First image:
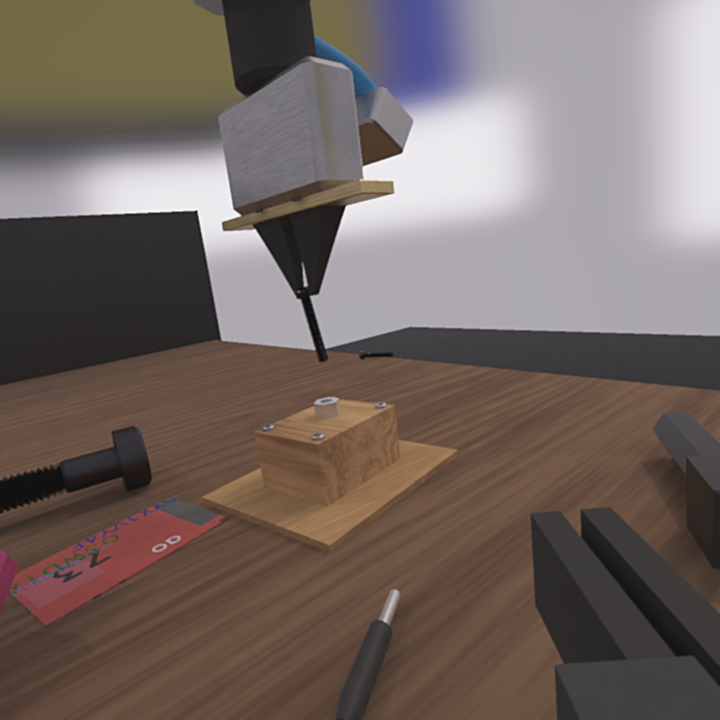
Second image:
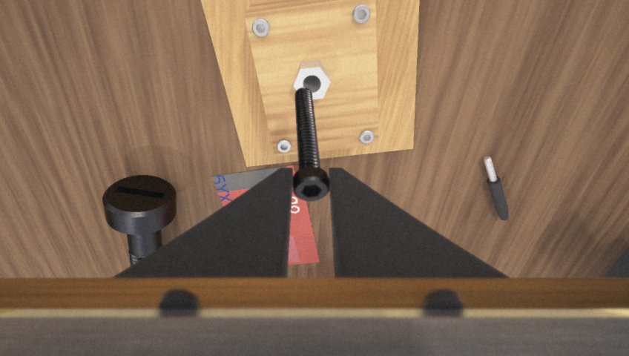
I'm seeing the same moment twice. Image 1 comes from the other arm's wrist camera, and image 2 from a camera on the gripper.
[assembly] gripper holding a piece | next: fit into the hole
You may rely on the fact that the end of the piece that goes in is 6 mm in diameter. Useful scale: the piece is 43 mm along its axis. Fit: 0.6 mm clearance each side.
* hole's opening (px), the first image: (326, 400)
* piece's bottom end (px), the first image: (323, 360)
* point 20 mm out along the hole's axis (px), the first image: (321, 366)
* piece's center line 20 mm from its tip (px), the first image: (314, 328)
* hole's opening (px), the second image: (311, 84)
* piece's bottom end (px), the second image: (303, 94)
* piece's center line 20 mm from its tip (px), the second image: (306, 132)
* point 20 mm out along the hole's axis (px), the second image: (312, 104)
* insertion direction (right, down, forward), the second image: [0.00, -0.57, 0.82]
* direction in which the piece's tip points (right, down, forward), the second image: [-0.06, -0.73, 0.68]
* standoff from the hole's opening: 0.0221 m
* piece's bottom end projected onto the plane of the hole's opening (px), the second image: (304, 72)
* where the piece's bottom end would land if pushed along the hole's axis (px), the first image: (329, 398)

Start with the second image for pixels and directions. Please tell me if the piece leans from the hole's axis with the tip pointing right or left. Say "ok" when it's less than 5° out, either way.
ok

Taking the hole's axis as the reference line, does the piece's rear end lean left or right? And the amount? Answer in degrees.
4° right

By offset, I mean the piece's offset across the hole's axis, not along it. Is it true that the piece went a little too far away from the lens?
No

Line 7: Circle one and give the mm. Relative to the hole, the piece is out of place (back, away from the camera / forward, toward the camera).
Forward, toward the camera, 4.4 mm

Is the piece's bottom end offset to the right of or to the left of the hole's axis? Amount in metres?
0.0030 m left

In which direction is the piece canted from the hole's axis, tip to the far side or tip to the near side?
near side

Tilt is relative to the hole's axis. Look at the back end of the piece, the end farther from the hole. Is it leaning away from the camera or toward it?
Away

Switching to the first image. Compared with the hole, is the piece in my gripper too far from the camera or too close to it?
It's too far from the camera.

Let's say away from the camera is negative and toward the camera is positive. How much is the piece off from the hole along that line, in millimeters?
-5.0 mm
